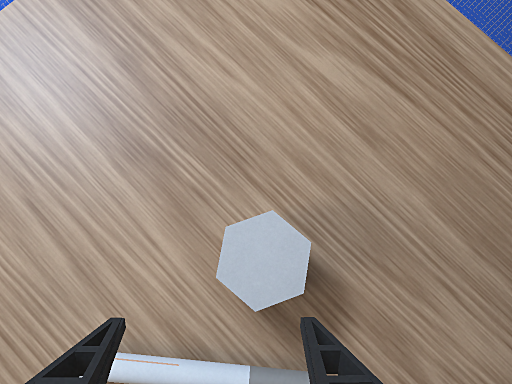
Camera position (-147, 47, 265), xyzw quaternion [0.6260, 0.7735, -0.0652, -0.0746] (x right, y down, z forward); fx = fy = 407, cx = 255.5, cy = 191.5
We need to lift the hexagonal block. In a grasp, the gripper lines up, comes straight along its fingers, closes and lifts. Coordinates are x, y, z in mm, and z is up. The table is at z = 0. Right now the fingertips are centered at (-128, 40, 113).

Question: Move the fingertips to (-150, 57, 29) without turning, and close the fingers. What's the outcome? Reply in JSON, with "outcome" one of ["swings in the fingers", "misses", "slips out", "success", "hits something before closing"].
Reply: {"outcome": "success"}
